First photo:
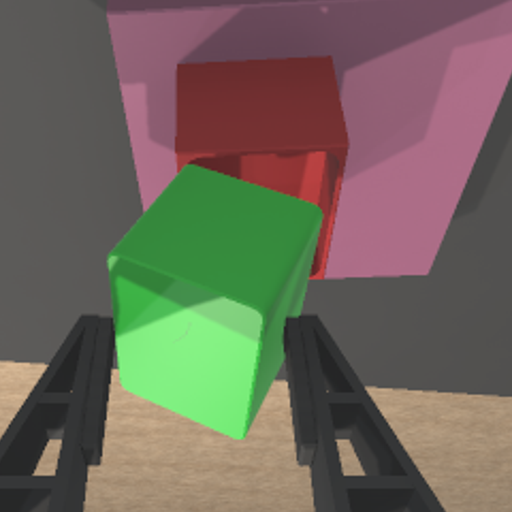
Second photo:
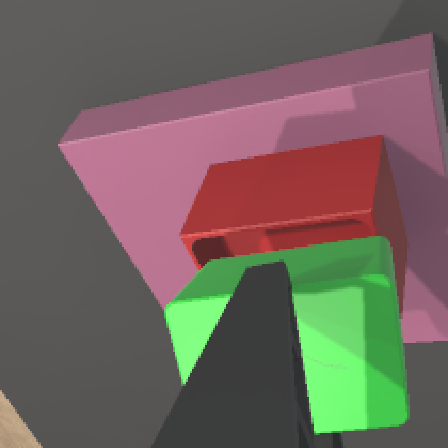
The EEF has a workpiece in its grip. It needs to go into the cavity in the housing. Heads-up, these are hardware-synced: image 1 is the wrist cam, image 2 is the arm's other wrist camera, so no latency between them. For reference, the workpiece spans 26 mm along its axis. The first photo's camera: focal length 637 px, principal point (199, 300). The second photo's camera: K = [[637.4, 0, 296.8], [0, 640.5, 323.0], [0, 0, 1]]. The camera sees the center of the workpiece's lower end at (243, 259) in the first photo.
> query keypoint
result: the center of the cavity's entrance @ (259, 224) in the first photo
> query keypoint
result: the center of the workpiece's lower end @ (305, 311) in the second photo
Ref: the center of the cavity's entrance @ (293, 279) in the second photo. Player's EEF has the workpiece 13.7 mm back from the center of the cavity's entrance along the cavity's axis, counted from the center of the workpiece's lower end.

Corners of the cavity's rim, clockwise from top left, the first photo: (182, 158), (341, 150), (319, 277), (195, 282)
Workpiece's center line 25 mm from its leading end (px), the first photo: (182, 353)
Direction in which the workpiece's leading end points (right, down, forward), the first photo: [0.44, -0.66, 0.61]
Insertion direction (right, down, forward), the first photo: [-0.01, -0.83, 0.55]
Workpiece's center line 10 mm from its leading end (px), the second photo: (299, 330)
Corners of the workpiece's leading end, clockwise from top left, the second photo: (203, 260), (389, 233), (405, 361), (230, 380)
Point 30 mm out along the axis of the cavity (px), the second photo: (265, 392)
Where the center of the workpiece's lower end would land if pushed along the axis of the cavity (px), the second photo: (315, 263)
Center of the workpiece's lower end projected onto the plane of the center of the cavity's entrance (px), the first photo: (239, 205)

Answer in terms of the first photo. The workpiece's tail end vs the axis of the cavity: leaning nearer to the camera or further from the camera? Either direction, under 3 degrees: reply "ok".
Nearer

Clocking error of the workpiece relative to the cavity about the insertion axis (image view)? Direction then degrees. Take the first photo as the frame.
CW 3 deg

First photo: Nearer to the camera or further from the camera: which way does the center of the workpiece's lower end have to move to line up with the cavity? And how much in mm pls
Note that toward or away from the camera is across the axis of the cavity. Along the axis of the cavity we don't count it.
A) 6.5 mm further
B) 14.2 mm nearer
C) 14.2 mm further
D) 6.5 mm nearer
A

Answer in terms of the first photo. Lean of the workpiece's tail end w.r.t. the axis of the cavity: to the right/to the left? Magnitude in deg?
Left, 25 degrees

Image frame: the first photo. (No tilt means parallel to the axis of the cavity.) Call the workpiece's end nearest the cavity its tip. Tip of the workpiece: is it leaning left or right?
Right.

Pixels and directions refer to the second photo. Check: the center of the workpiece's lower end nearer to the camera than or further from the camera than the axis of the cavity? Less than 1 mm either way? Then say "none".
Nearer

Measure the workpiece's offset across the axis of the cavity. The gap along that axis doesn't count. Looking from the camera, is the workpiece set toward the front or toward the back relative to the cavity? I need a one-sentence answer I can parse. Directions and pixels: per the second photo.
It is set toward the front.

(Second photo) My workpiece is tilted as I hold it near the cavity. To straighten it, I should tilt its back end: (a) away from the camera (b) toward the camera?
a

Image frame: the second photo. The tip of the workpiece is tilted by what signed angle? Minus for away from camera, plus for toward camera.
-28°

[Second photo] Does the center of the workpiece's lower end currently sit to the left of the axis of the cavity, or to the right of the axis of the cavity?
Right
